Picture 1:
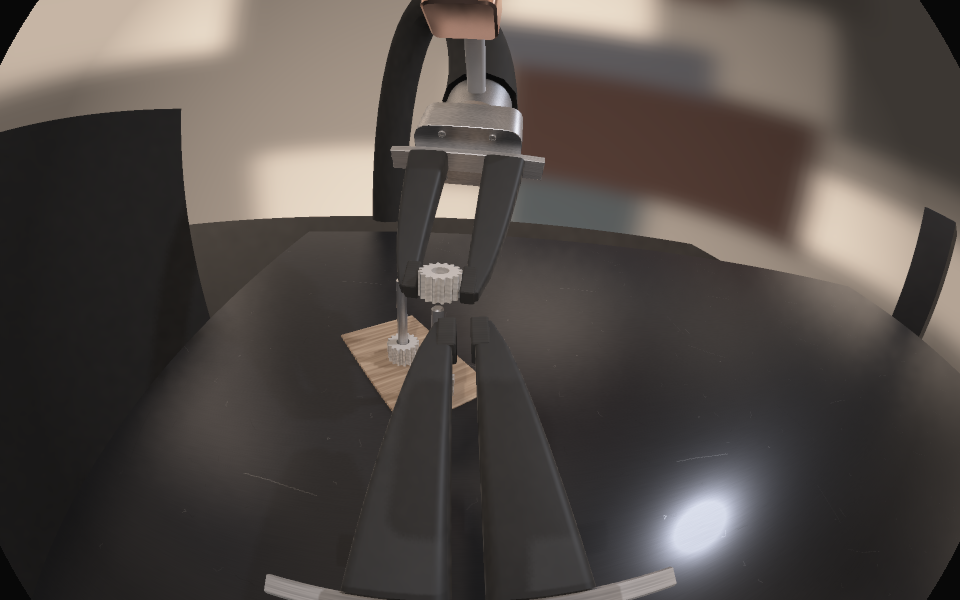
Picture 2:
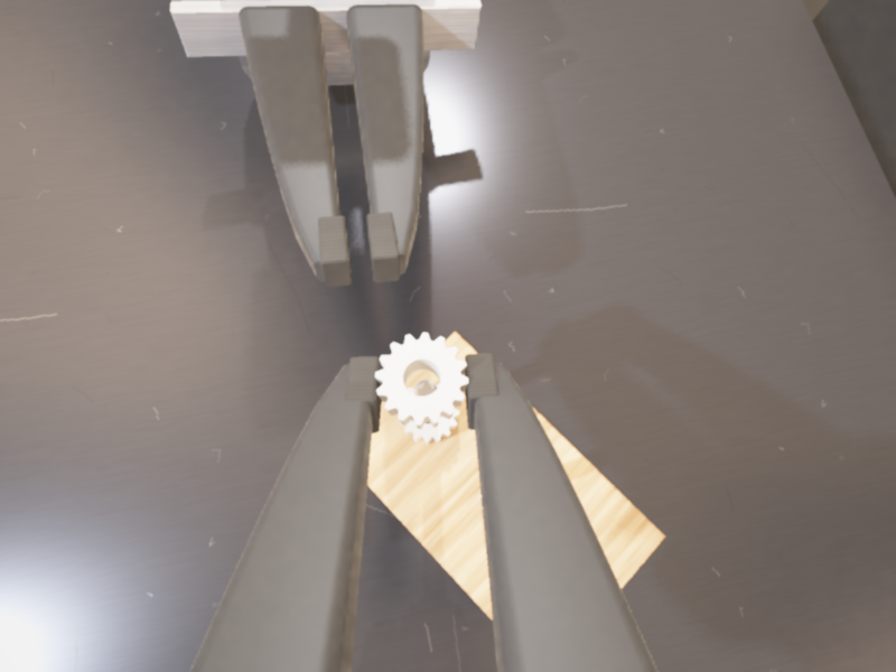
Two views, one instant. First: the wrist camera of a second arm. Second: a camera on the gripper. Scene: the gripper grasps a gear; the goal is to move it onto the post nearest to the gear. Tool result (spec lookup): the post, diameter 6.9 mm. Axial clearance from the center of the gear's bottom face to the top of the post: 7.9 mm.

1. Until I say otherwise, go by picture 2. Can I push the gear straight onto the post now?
Yes. It's lined up and straight, so slide it straight on.
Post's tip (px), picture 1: x=437, y=307
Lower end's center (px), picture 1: x=439, y=294
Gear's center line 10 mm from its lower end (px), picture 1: x=440, y=276
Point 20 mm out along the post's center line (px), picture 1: x=439, y=272
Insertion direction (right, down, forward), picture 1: [-0.09, 0.88, 0.46]
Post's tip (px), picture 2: x=426, y=391
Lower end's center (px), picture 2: x=422, y=386
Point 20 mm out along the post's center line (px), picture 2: x=424, y=378
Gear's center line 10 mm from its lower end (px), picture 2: x=422, y=380
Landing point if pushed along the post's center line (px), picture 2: x=423, y=391
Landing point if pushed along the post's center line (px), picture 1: x=439, y=307
